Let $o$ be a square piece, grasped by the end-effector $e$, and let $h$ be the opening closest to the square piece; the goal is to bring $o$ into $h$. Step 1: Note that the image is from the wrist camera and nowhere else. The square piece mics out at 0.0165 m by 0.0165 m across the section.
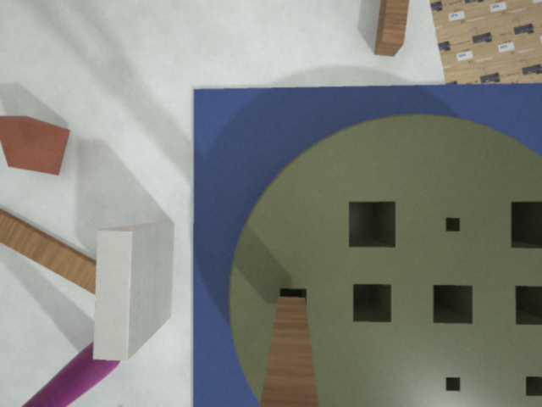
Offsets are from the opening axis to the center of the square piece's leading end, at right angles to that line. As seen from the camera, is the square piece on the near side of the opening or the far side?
far

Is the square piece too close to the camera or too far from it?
Too far

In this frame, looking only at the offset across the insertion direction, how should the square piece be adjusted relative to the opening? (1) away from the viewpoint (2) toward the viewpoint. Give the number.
2

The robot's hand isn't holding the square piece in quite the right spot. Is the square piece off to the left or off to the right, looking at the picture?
It's off to the left.

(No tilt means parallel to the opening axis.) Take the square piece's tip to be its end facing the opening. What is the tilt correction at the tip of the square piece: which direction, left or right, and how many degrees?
Left, 3°

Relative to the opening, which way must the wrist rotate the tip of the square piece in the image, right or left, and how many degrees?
Left, 3 degrees

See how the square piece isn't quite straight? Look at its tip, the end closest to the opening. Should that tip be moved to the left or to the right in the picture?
Left
